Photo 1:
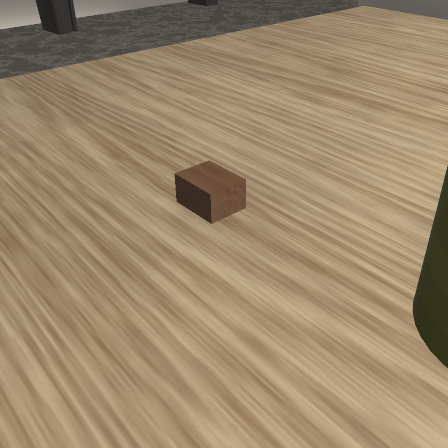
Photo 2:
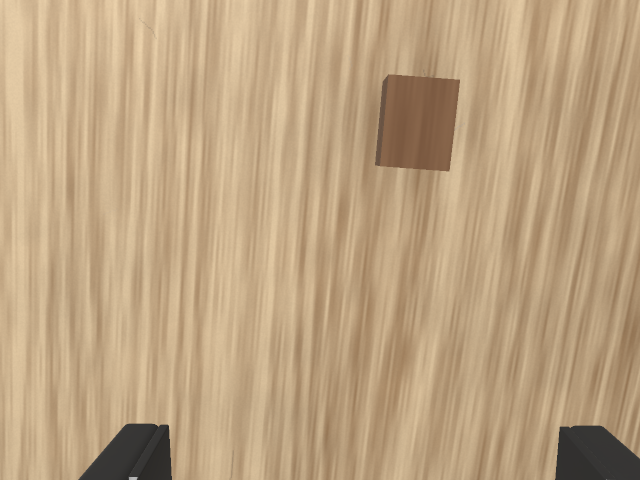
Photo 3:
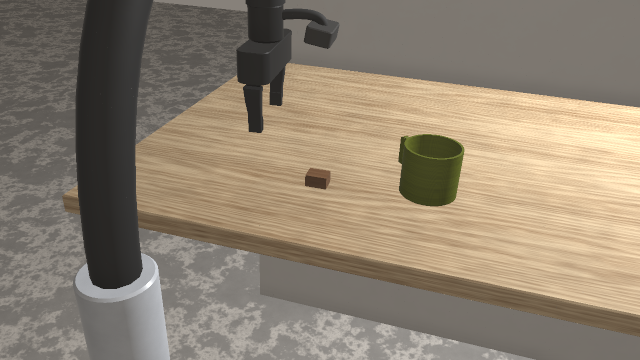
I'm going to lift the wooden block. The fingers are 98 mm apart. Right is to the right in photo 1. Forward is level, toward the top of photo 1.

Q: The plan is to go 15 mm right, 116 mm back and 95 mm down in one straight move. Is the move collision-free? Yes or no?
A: No
